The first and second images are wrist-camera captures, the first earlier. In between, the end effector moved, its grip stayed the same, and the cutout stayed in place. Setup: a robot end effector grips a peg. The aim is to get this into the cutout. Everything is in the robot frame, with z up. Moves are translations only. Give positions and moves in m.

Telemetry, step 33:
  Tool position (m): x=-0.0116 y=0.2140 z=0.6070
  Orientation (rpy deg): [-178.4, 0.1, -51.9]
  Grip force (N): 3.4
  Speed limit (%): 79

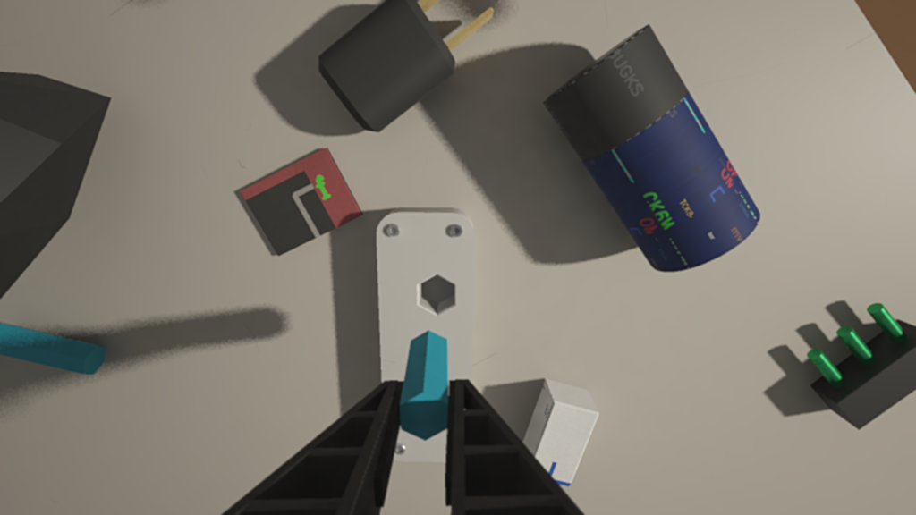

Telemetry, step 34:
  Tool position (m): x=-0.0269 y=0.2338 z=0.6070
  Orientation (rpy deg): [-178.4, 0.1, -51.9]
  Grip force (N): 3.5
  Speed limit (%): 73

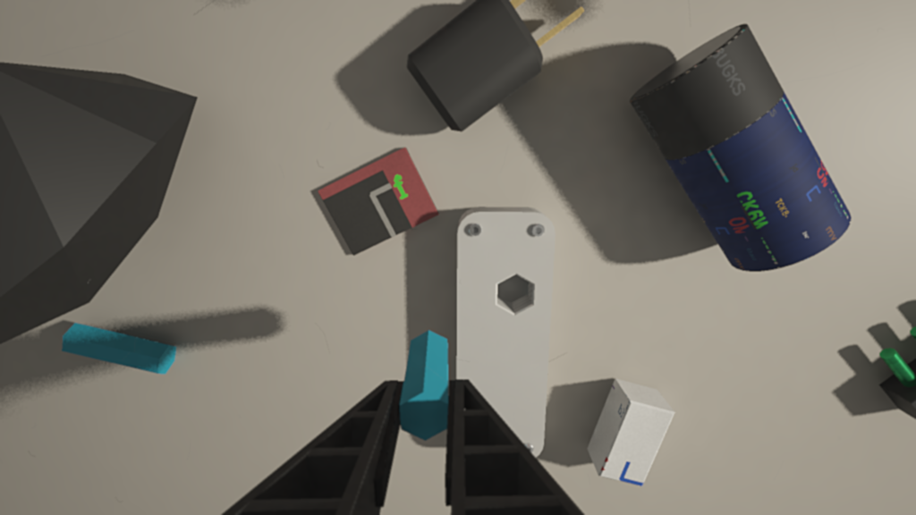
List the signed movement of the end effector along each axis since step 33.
x=-0.0153 y=0.0198 z=0.0000
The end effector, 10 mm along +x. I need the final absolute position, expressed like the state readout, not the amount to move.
x=-0.0169 y=0.2338 z=0.6070
